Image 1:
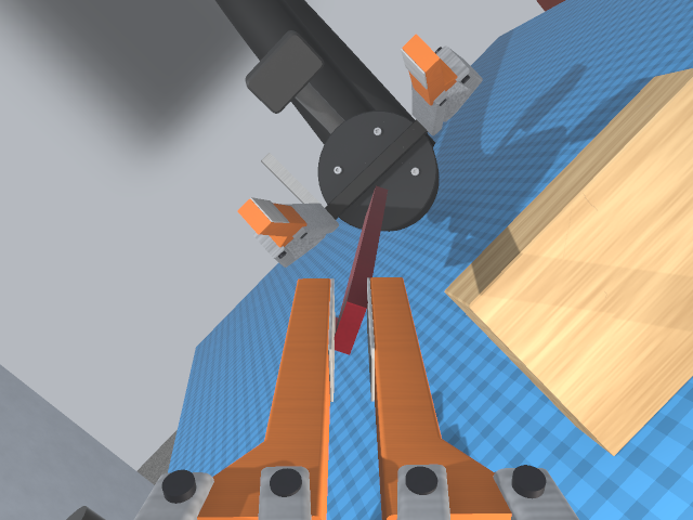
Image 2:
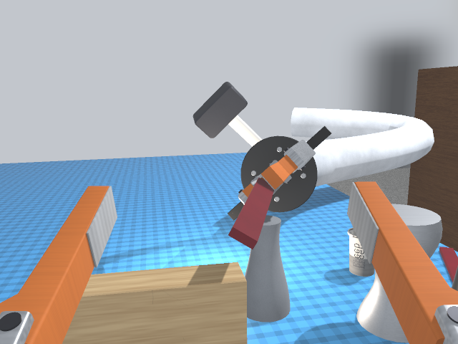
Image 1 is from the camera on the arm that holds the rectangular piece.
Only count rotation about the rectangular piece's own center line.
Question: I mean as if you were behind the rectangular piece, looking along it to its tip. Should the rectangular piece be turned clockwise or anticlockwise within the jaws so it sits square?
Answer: Anticlockwise
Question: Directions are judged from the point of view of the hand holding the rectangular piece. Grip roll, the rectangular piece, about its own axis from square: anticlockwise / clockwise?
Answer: Clockwise
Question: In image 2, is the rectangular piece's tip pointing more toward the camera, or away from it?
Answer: Toward
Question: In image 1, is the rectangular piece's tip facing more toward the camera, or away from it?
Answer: Away
